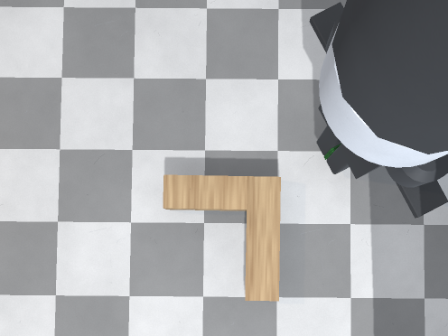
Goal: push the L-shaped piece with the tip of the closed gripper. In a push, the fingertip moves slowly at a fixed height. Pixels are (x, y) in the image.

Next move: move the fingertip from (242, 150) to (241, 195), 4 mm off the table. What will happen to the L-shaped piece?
It slides along with almost no turn.
